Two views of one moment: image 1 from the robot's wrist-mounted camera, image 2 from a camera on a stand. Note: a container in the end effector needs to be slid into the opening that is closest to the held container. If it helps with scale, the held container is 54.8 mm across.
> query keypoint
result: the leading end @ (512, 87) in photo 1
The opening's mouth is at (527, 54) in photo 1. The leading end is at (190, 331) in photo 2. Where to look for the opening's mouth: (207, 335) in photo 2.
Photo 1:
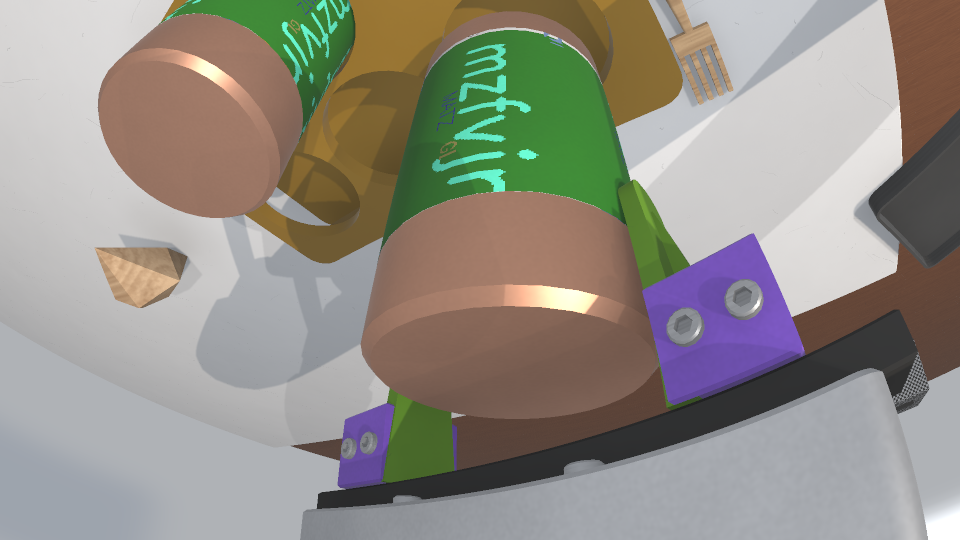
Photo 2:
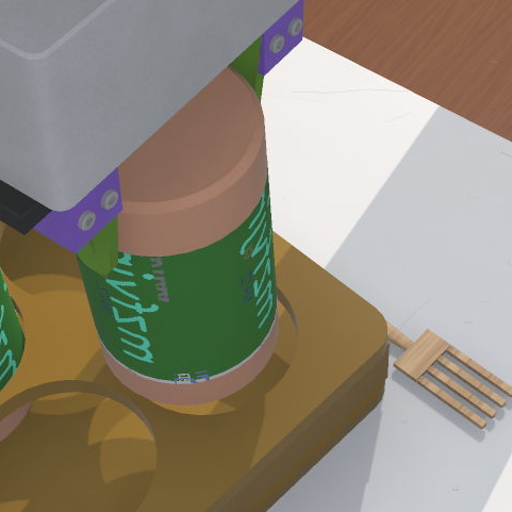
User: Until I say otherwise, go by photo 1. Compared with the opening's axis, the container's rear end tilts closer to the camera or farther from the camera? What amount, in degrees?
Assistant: 0 deg
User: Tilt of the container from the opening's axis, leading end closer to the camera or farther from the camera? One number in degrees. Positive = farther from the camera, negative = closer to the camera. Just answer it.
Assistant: 0
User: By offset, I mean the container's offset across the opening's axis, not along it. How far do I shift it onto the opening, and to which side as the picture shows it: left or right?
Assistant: 5.7 mm to the right
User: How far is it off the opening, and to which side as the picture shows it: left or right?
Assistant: 5.7 mm to the left
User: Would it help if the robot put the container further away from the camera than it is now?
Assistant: No
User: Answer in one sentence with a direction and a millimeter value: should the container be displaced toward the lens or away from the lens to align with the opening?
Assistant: It should be displaced 5.4 mm toward the lens.
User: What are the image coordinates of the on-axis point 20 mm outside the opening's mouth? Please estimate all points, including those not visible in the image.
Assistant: (530, 83)
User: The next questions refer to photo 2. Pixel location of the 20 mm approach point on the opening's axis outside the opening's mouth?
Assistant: (201, 300)
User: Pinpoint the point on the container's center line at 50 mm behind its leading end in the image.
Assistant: (173, 232)
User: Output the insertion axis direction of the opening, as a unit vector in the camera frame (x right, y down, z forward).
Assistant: [0.04, 0.55, 0.83]
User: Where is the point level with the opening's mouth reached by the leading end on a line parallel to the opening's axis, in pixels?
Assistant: (193, 354)
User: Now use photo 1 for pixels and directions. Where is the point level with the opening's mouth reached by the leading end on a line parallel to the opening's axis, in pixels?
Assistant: (511, 68)
